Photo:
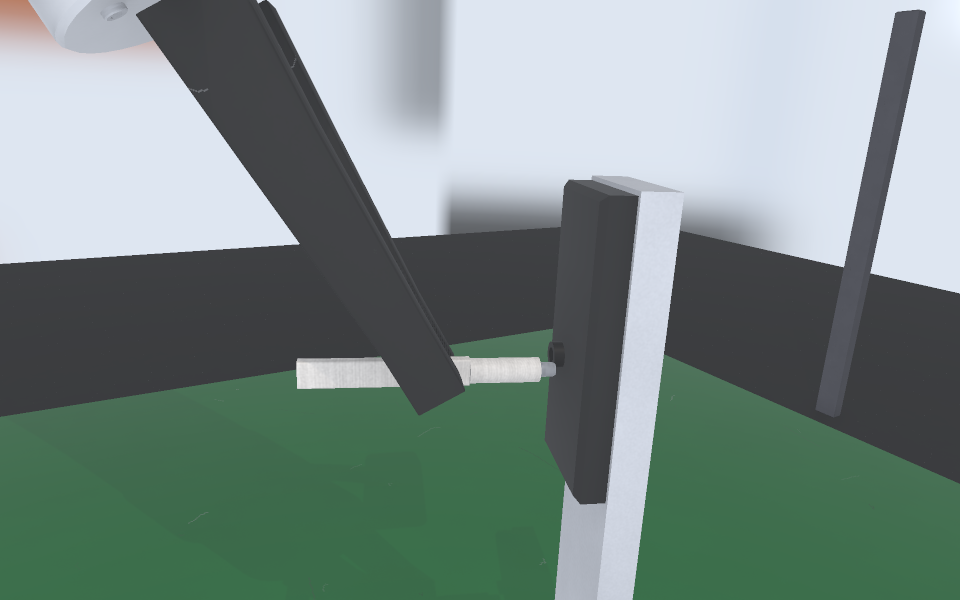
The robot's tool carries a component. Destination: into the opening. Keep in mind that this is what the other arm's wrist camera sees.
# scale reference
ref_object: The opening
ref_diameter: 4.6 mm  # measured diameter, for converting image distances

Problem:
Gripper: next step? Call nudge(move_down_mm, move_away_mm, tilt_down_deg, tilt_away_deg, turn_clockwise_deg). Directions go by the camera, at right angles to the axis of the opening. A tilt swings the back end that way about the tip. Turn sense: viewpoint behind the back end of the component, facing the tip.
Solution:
nudge(-4.1, 4.0, 0, 0, 0)
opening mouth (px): x=551, y=354
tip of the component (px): x=554, y=369
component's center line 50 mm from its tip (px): x=374, y=372
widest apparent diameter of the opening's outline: 16 px
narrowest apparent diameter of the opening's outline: 4 px
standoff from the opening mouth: 0 mm
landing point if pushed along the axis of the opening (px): x=555, y=369
